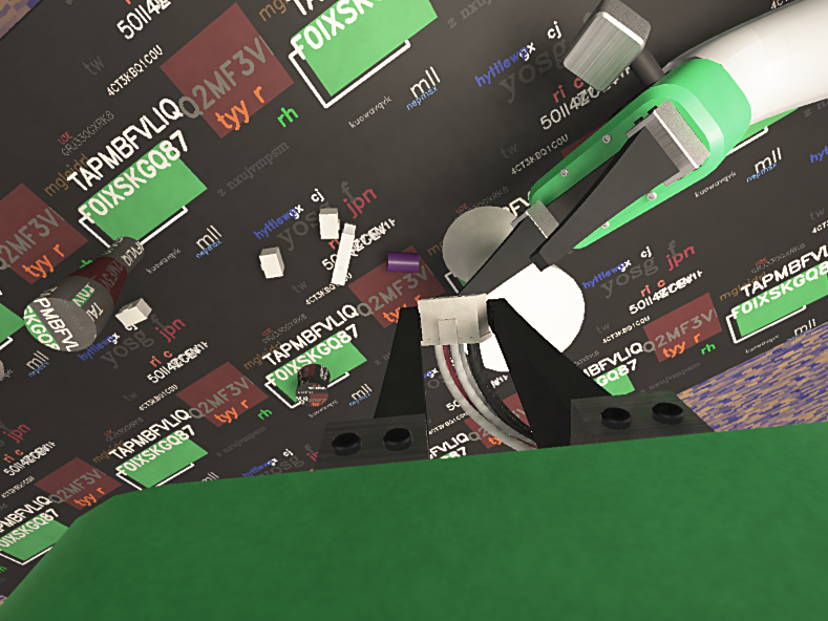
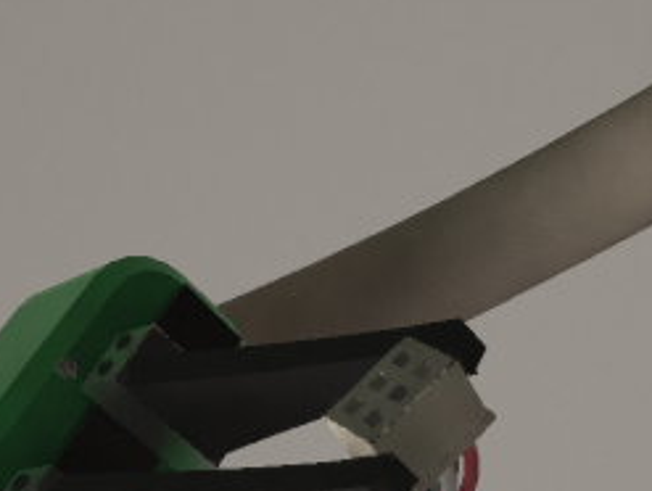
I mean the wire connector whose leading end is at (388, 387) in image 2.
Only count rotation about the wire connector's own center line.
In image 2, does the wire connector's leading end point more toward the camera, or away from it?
Toward
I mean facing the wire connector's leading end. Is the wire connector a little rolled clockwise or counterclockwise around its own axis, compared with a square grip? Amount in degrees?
21° clockwise
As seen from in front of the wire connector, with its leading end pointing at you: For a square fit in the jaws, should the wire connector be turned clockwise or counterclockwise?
Counterclockwise
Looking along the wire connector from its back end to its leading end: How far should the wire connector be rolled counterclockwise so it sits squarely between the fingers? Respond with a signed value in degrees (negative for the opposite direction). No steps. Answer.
-21
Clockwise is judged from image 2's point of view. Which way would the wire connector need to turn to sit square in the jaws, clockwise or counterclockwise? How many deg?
21° counterclockwise
